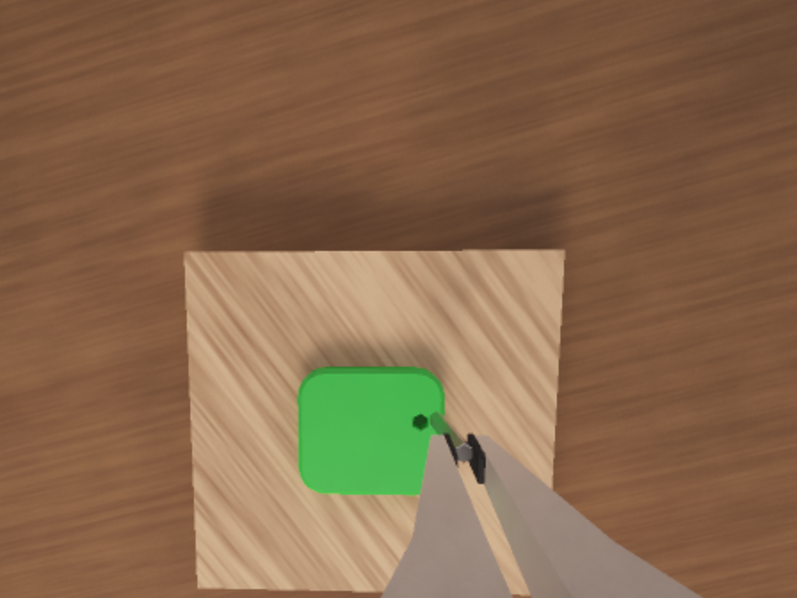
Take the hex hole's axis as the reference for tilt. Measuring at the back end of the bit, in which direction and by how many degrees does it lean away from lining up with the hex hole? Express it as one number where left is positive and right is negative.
-2°

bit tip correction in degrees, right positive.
2

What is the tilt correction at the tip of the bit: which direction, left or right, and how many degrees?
Right, 2°

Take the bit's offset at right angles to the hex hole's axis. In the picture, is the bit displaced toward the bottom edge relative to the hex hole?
No

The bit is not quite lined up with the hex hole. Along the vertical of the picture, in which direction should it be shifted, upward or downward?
Downward

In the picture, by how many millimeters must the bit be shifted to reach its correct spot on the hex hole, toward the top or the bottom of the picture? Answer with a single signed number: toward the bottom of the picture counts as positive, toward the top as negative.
+3.7 mm

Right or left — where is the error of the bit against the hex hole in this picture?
Right

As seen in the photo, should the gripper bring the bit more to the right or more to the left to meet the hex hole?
It should bring it more to the left.
